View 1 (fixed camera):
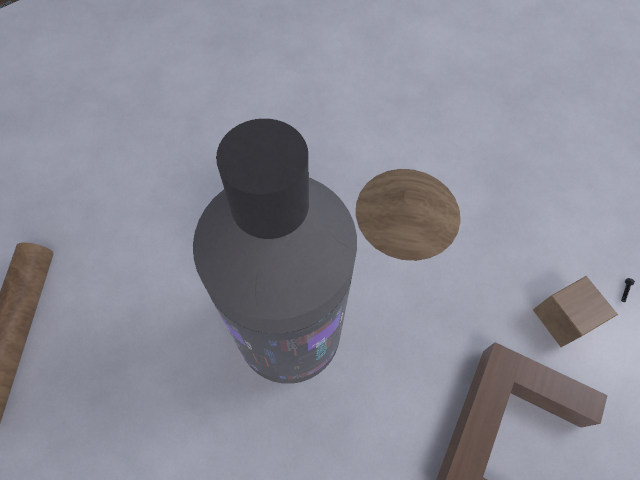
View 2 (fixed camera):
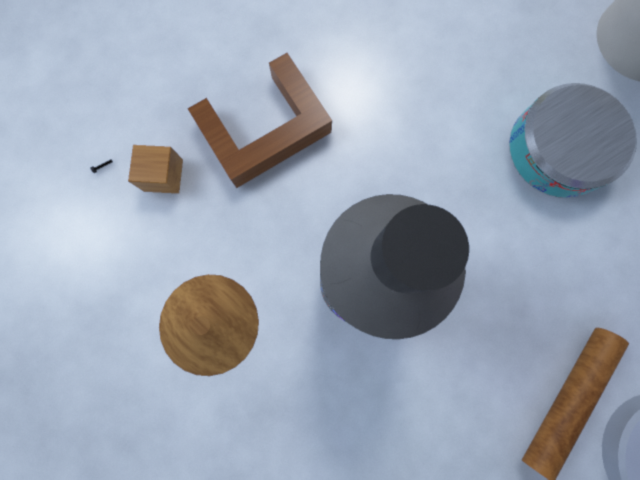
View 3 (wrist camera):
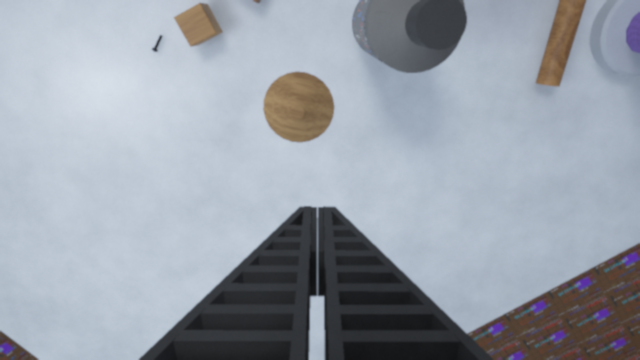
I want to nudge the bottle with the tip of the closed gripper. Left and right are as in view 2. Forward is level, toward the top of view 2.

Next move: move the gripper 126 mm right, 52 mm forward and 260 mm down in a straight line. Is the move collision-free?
No
